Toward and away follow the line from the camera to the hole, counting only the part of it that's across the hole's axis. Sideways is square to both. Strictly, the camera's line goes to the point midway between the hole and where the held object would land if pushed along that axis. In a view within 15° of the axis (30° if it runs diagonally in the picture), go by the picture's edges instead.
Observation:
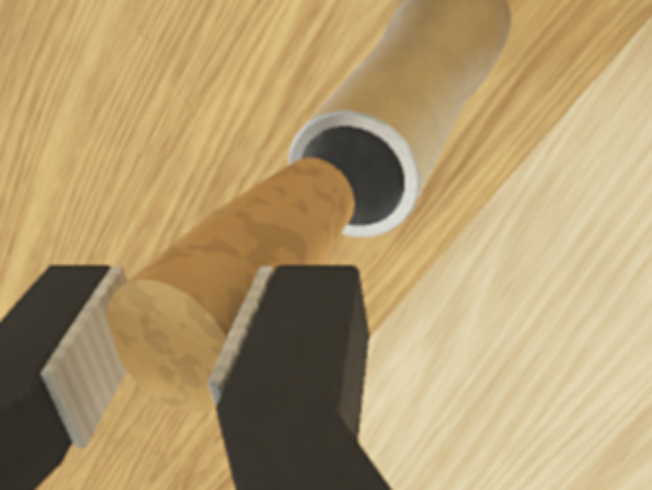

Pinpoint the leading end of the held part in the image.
(315, 196)
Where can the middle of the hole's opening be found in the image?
(351, 177)
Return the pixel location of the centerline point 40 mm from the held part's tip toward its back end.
(171, 345)
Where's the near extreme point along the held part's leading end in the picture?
(335, 167)
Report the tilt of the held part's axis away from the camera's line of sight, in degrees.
35°
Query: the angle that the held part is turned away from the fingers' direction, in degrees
12°
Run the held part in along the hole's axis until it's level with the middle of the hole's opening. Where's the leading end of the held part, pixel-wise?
(329, 177)
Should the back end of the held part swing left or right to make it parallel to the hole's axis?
Right
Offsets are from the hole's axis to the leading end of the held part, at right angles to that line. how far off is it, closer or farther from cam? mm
farther, 2.2 mm
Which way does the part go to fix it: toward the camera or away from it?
Toward the camera, 2.2 mm.
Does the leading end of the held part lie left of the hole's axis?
Yes
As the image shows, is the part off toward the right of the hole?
No
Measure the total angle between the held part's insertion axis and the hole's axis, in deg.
6°
